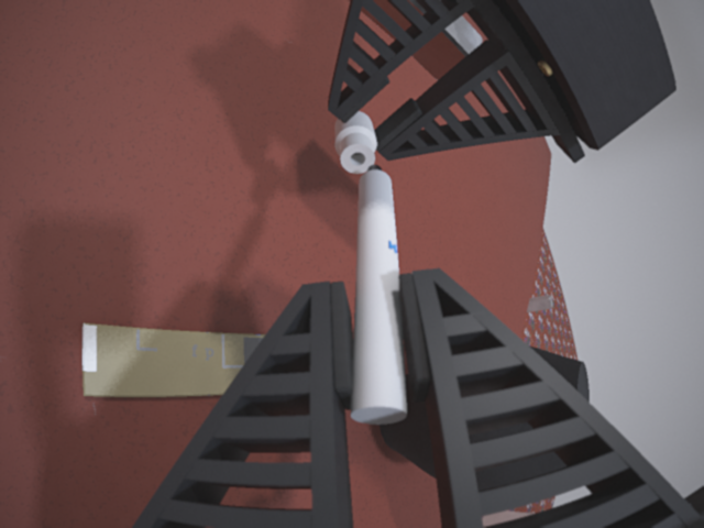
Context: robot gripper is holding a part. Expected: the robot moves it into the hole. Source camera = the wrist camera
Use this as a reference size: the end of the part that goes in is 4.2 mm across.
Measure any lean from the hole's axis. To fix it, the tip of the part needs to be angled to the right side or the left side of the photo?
It needs to be angled to the left side.
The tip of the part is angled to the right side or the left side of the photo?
It is angled to the right side.
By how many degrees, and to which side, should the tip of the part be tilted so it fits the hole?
5° to the left
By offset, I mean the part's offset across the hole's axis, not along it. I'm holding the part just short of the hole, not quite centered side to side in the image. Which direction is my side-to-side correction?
Leftward.
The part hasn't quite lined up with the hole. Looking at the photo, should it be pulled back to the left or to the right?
It should be pulled back to the left.
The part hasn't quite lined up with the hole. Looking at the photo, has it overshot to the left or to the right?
It has overshot to the right.
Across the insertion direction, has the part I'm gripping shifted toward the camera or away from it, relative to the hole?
It has shifted away from the camera.
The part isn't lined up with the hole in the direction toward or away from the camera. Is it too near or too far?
Too far
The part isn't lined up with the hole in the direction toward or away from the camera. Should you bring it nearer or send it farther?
Nearer
